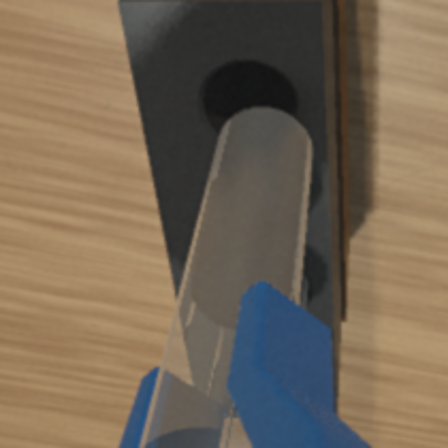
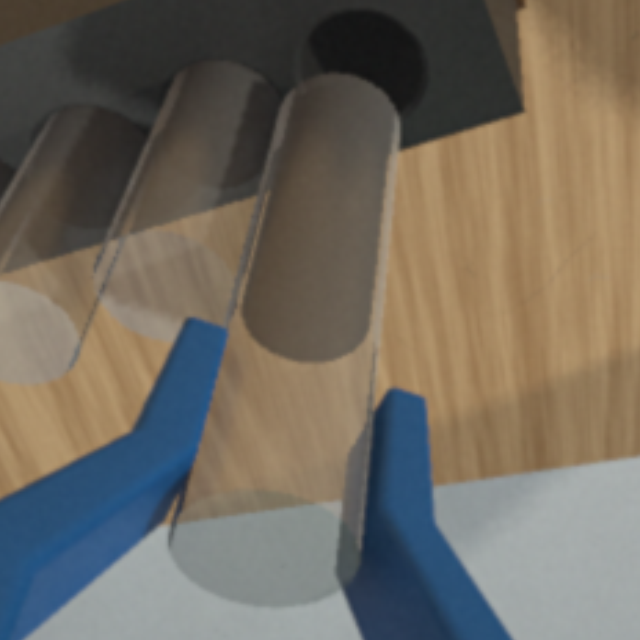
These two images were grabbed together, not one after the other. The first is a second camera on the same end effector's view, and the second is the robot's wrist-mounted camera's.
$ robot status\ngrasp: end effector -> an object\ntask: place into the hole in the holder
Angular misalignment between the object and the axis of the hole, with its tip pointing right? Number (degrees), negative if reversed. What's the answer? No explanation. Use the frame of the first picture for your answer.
0
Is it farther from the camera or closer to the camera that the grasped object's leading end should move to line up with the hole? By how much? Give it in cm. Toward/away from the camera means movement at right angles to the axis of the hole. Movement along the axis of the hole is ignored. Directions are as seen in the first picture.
0.39 cm closer
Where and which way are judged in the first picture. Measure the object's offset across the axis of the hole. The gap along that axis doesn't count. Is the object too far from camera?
Yes
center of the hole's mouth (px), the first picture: (250, 108)
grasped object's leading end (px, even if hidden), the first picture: (265, 147)
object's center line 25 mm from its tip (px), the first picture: (255, 210)
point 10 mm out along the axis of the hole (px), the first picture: (245, 129)
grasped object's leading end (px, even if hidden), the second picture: (339, 125)
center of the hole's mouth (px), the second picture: (361, 71)
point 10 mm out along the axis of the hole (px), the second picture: (356, 99)
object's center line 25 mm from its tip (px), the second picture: (325, 206)
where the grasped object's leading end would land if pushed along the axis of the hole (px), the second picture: (344, 99)
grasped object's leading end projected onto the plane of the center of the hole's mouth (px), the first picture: (269, 127)
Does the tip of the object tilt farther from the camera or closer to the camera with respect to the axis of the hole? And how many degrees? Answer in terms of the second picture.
0°
